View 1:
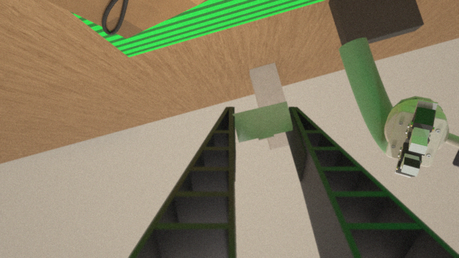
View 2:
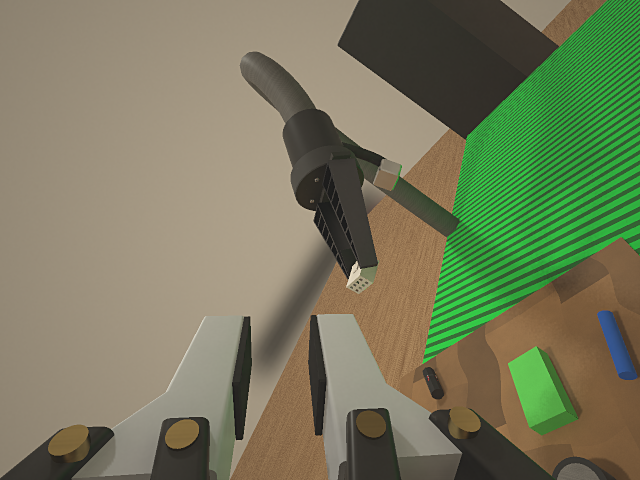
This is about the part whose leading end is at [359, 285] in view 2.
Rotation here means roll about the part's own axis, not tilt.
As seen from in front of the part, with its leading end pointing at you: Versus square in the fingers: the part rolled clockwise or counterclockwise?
clockwise

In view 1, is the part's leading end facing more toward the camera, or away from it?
away

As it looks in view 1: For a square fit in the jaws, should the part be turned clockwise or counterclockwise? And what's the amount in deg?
clockwise, 13 degrees
